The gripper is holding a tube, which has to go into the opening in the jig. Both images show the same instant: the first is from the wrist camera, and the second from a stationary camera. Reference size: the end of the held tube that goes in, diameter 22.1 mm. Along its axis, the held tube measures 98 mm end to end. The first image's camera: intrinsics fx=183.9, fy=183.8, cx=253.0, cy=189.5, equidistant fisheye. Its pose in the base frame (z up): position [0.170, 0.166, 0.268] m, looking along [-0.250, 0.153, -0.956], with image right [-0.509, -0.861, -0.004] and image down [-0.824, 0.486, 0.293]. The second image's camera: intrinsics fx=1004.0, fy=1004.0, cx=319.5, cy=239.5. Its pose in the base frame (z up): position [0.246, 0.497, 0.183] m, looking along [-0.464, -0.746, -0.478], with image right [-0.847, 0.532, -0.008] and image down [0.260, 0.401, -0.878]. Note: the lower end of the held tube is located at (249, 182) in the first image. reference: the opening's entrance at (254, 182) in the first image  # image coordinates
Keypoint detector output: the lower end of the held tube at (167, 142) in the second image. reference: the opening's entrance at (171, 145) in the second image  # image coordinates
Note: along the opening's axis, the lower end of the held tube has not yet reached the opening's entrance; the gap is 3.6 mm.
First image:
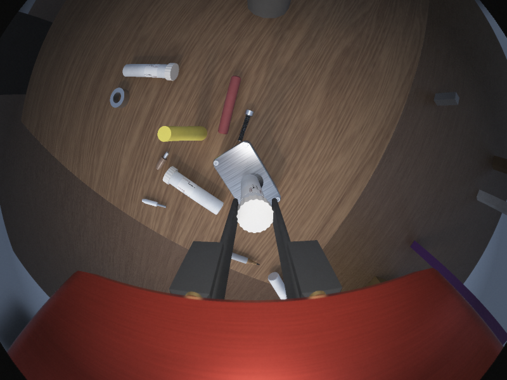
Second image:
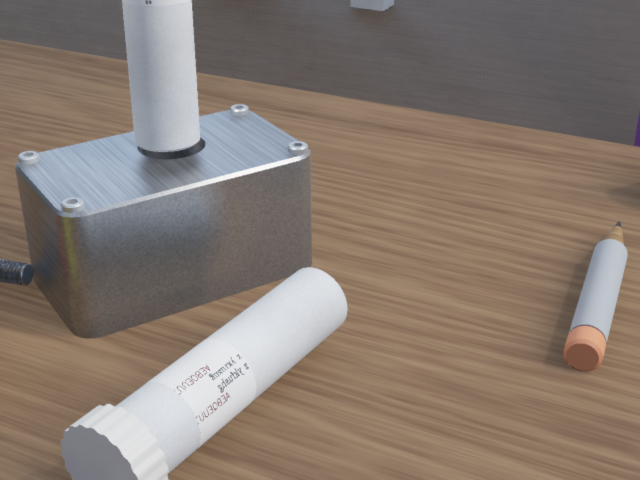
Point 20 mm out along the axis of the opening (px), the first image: (254, 186)
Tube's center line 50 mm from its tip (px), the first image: (252, 195)
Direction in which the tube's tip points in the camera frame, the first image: [-0.06, -0.29, 0.95]
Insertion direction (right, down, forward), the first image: [0.00, -0.29, 0.96]
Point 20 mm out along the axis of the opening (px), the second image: (167, 90)
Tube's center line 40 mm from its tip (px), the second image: (158, 24)
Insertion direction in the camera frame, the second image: [0.01, 0.88, 0.48]
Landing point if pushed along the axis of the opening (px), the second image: (168, 151)
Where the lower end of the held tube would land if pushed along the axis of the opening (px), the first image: (249, 182)
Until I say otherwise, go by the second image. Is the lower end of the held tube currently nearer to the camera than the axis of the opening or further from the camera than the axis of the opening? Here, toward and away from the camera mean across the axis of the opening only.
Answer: Nearer
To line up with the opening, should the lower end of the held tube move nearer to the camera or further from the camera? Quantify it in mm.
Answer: Further, 5.2 mm
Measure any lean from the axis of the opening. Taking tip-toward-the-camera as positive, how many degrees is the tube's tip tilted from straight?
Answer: 4 degrees
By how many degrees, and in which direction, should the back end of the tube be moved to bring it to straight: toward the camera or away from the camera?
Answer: 4°, toward the camera
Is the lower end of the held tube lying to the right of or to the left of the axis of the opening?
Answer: Left
